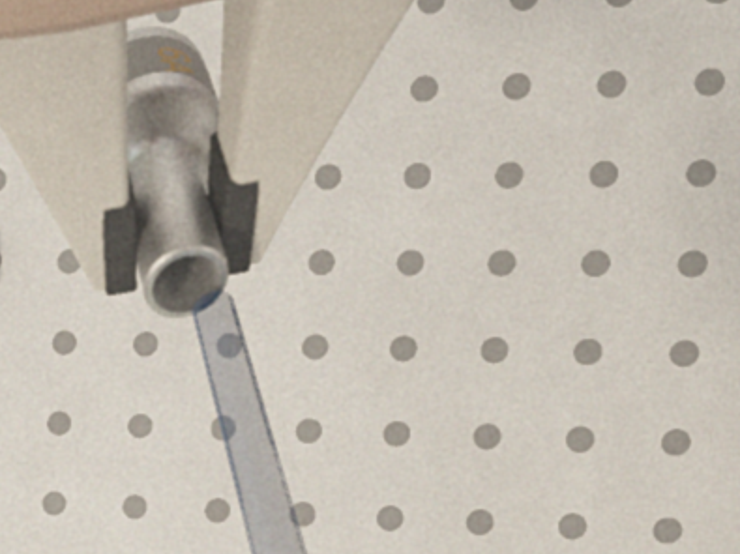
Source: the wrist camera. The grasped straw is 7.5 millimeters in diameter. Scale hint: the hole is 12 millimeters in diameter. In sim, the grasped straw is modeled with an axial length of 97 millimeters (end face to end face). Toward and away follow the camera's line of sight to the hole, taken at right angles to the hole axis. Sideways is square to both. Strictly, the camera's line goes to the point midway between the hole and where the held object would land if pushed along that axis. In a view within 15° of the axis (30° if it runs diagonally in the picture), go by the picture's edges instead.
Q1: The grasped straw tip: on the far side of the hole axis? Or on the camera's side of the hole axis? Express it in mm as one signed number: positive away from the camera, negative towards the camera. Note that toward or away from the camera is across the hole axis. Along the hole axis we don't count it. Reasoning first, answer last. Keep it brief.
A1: Tip at (213, 308), hole at (186, 285)
Gap along the axis ≈ 1.6 mm
Pushed straight in, it lands at (211, 302)
Its miss has a component of 25.4 px away from the camera
Scale that way ≈ 4.42 px/mm
Offset = 25.4 / 4.42 = 5.7 mm
=> 5.7
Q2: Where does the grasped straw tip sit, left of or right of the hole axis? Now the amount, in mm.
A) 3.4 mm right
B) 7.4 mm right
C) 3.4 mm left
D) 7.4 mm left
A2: A
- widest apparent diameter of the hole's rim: 72 px
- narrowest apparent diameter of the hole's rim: 54 px
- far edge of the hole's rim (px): (192, 310)
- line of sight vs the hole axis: 40 deg
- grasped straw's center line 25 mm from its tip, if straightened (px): (240, 409)
